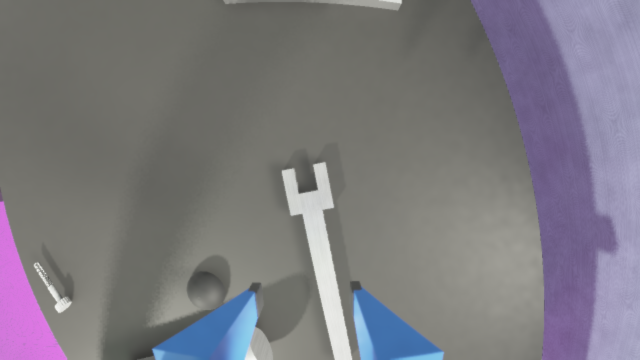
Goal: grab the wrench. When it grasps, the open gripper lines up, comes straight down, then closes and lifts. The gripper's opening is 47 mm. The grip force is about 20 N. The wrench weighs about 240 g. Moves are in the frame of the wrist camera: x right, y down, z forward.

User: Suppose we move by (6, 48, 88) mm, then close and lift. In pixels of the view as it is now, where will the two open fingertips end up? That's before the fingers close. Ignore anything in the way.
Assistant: (291, 306) and (345, 305)

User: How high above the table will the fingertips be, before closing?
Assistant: 5 mm

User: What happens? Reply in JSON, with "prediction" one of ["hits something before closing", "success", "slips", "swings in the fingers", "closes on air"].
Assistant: {"prediction": "success"}

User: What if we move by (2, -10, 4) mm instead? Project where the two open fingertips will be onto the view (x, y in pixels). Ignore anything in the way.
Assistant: (266, 274) and (351, 273)
